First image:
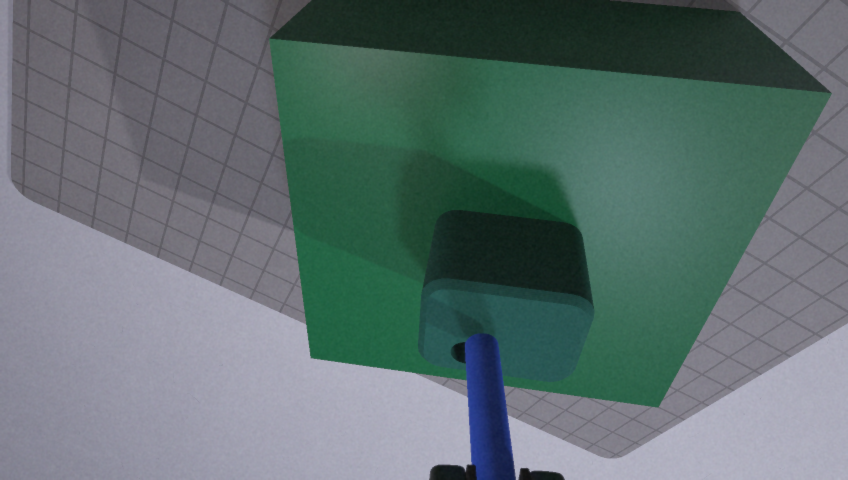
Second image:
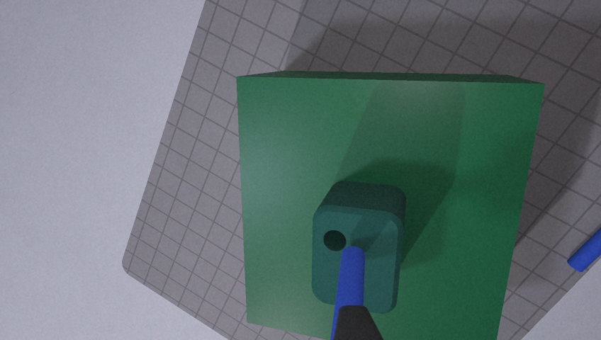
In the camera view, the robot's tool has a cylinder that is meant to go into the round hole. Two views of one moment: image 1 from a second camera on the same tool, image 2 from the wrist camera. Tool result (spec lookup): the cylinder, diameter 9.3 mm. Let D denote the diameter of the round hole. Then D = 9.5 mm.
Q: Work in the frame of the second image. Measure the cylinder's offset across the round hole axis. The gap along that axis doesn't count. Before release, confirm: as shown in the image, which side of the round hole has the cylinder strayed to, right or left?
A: Right
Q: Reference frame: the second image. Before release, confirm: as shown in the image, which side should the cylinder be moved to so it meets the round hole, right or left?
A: Left
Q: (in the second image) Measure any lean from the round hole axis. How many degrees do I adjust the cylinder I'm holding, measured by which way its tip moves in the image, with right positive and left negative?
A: 8°
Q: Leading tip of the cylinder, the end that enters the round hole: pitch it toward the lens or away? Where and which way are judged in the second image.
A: Away
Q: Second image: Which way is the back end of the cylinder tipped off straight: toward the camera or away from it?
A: The back end is tipped away from the camera.
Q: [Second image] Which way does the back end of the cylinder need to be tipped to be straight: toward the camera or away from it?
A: The back end needs to be tipped toward the camera.
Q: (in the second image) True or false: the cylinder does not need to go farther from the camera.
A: True
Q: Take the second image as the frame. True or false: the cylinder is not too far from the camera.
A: False
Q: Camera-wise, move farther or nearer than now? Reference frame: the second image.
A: Nearer
